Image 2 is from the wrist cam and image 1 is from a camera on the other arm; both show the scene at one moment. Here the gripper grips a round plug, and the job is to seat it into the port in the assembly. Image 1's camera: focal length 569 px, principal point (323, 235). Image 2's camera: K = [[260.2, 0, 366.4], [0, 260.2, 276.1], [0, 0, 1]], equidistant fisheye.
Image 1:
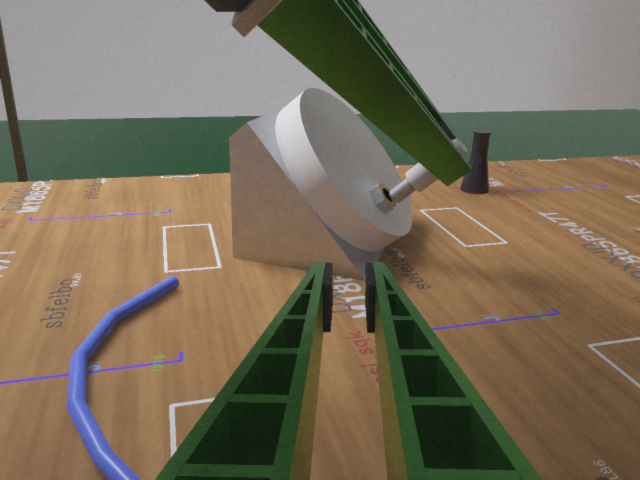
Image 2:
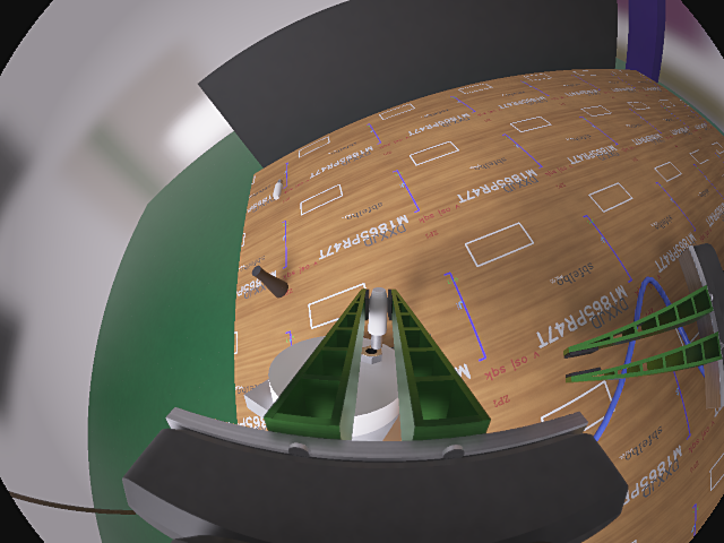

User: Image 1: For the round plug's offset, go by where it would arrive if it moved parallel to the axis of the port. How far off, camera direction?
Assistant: 2.4 mm too close to the camera.
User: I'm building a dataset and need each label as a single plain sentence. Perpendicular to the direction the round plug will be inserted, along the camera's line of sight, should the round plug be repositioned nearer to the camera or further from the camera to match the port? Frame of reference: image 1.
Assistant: It should be repositioned further from the camera.
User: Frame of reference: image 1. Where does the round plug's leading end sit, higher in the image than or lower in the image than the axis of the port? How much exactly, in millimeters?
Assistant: Lower, 2.9 mm
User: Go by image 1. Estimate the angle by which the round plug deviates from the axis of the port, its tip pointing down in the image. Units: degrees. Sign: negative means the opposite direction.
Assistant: 4
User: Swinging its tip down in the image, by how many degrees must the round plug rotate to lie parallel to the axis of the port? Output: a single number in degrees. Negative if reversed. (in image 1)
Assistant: -4
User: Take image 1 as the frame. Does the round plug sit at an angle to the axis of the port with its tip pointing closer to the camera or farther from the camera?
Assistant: Farther
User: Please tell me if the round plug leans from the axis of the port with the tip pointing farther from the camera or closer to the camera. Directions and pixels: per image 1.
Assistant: Farther
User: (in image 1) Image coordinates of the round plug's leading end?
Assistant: (393, 197)
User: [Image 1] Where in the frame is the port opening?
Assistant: (387, 194)
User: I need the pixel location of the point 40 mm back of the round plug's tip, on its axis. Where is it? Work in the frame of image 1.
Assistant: (454, 150)
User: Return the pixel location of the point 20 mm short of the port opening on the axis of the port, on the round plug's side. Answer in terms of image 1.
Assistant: (418, 174)
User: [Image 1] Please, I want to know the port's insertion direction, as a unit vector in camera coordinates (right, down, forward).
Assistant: [-0.74, 0.49, 0.46]
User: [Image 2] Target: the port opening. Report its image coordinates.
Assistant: (371, 351)
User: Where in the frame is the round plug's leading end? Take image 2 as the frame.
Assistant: (376, 347)
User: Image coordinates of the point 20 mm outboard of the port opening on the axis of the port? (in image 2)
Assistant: (372, 326)
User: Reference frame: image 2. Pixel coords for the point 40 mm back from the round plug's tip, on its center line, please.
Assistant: (379, 295)
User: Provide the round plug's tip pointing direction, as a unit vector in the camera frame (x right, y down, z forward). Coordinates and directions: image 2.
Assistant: [-0.02, 0.94, 0.33]
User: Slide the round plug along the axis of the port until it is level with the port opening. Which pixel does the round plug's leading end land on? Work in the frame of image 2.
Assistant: (376, 350)
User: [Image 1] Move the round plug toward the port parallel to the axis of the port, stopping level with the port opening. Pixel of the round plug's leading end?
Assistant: (389, 200)
